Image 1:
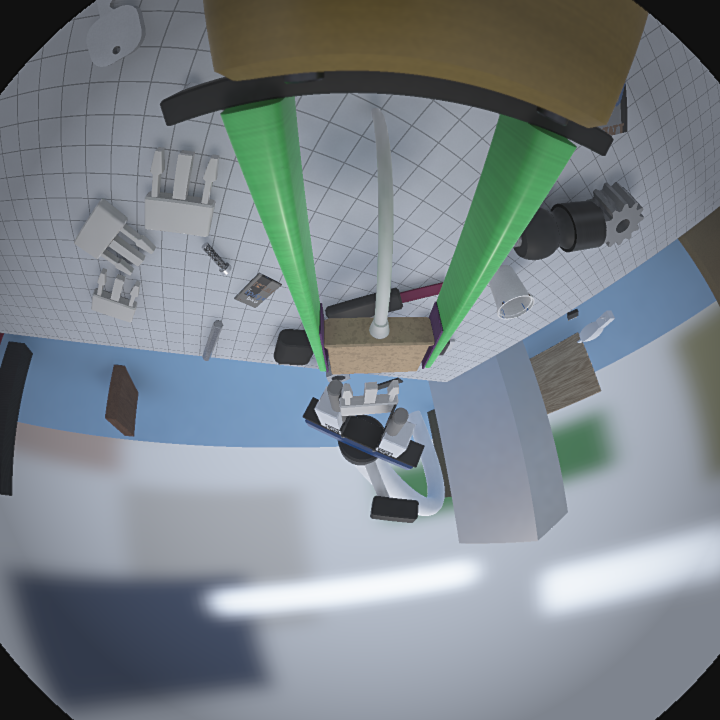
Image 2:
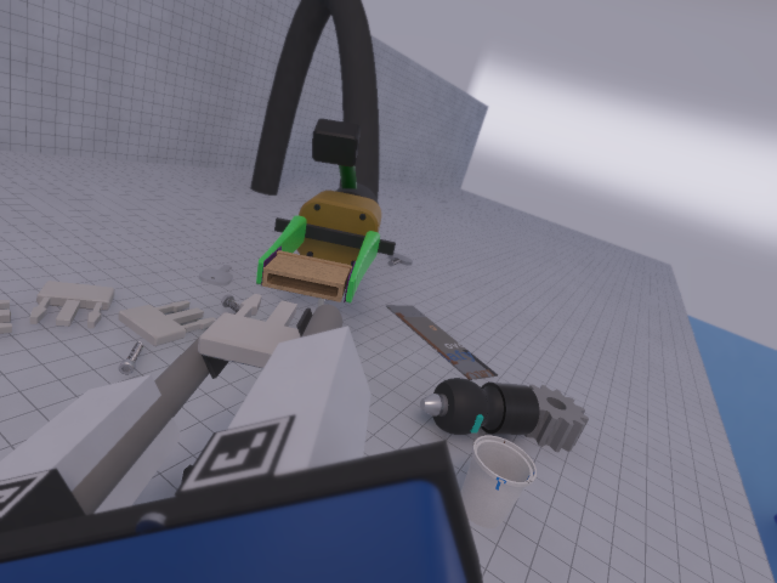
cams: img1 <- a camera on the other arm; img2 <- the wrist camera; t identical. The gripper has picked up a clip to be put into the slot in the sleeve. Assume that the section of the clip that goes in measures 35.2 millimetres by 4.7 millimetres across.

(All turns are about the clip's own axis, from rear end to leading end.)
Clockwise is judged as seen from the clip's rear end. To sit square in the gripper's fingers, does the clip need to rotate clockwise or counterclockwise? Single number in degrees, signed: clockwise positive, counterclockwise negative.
-29.1
